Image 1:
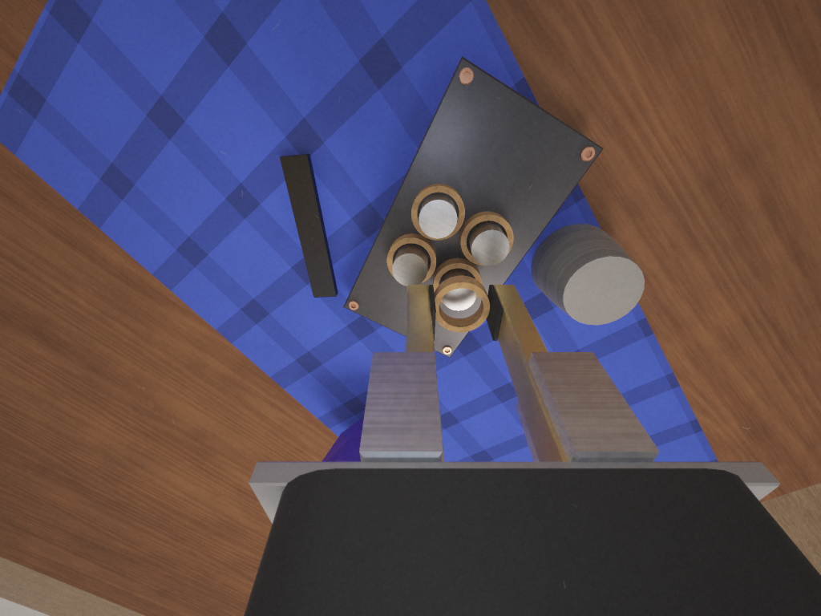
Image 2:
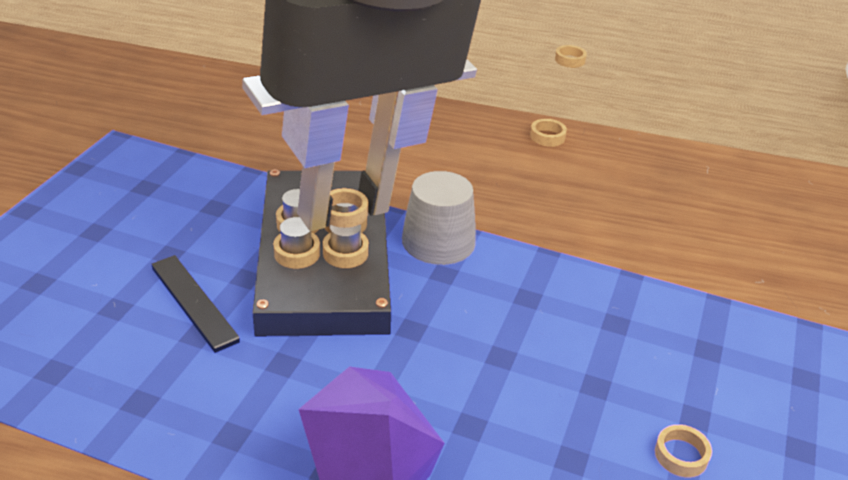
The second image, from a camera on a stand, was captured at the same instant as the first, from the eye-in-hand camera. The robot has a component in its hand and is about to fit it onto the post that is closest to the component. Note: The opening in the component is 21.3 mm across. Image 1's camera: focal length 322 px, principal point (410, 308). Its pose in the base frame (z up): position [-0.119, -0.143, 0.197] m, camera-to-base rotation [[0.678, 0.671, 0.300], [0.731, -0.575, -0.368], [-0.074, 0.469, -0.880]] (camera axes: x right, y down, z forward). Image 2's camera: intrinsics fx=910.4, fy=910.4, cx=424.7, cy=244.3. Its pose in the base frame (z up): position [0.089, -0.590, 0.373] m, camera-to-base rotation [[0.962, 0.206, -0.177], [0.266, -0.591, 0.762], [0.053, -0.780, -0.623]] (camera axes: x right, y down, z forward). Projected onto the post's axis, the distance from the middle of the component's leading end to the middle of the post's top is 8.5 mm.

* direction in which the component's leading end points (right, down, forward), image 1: [0.08, -0.47, 0.88]

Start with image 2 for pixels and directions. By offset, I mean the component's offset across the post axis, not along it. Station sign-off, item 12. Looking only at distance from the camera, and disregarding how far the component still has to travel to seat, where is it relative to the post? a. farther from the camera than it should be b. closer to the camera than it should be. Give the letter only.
a

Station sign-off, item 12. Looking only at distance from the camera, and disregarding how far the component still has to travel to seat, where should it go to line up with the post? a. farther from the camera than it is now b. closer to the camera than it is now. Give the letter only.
b
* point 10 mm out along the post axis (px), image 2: (345, 213)
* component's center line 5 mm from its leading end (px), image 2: (344, 207)
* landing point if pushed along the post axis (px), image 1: (458, 293)
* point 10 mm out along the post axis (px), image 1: (459, 304)
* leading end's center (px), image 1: (459, 300)
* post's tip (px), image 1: (458, 295)

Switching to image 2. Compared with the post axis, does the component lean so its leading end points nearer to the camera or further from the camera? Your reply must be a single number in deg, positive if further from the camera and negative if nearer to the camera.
+0.1
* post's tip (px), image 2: (345, 226)
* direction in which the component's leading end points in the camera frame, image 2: [-0.05, 0.78, 0.62]
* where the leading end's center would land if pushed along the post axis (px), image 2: (344, 225)
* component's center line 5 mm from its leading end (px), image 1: (460, 304)
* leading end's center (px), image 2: (344, 213)
